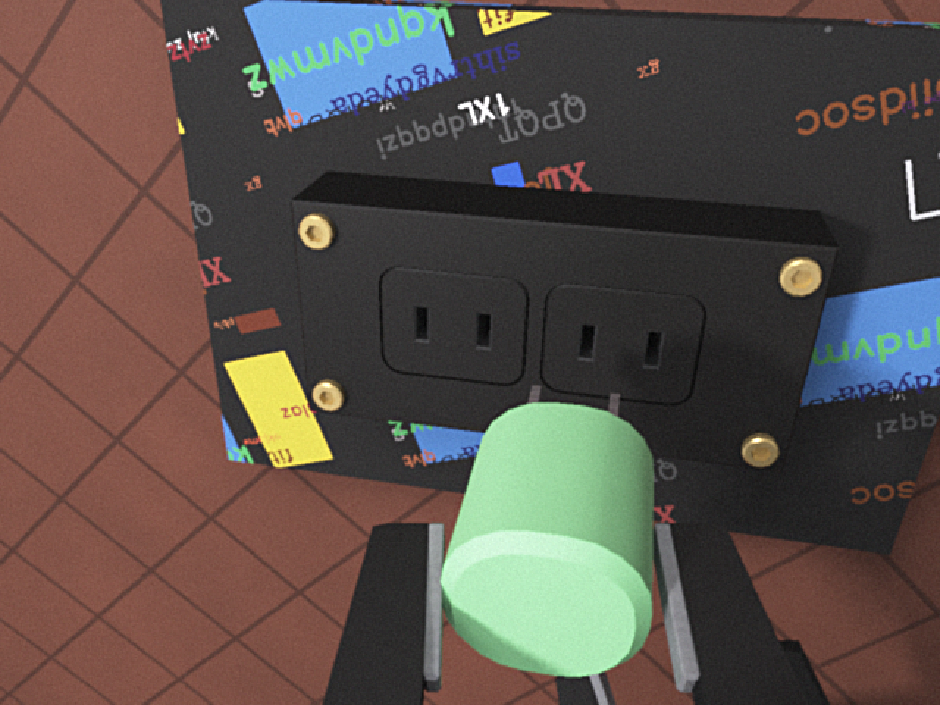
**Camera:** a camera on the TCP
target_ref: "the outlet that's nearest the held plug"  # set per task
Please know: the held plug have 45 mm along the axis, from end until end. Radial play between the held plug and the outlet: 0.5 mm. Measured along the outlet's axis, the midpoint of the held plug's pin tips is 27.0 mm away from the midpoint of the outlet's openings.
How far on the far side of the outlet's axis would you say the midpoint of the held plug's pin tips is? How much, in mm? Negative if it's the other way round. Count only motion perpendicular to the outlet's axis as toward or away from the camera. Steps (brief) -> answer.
Tip at (574, 404), outlet at (619, 346)
Gap along the axis ≈ 27.0 mm
Pushed straight in, it lands at (586, 331)
Its miss has a component of 11.1 px towards the camera
Scale that way ≈ 4.59 px/mm
Offset = 11.1 / 4.59 = 2.4 mm
So: -2.4
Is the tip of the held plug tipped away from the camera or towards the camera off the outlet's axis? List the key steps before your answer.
If it were straight, the held plug would be seen about 32° from end-on
It's seen about 35° from end-on
Its tail end leans 35 - 32 = 3° away from the camera, so its tip points towards the camera
So: Towards
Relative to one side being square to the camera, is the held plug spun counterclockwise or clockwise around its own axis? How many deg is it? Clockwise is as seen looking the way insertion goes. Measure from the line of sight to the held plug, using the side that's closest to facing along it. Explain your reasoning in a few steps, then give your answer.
Across its tip, its midline runs from (532, 399) to (618, 408)
Square to the camera, that would run from (532, 397) to (617, 410)
So it's rolled about 4° counterclockwise
So: Counterclockwise, 4°
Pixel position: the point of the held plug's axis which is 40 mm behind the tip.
(546, 585)
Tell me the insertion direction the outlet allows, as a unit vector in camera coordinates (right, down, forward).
[0.20, -0.47, 0.86]
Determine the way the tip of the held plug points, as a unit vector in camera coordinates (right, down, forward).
[0.19, -0.51, 0.84]
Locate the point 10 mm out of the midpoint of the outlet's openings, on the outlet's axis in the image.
(617, 371)
